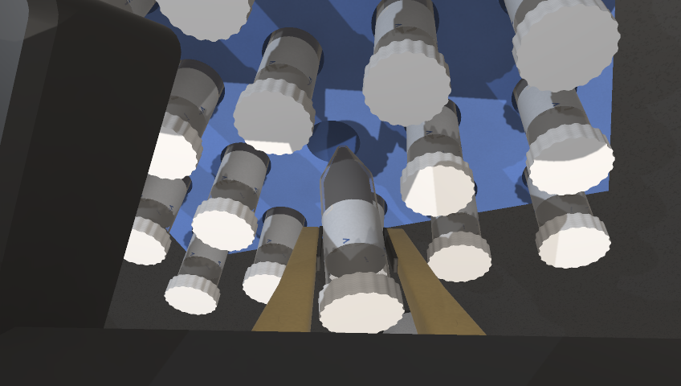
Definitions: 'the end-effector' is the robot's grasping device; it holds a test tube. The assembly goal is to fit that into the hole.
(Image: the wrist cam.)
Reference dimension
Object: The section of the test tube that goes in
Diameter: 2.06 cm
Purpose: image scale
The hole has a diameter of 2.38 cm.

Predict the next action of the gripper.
Tilt the test tube's tail end 9.1 degrees to the left, pivoting on its tip. Move the test tube 4.4 mm to the left and 7.9 mm further from the camera. Then slide it straight in.
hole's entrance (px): x=333, y=142
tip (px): x=342, y=149
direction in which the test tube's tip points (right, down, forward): [-0.07, -0.72, 0.69]
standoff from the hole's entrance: 13.2 mm
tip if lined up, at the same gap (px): x=330, y=162
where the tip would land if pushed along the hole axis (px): x=345, y=129
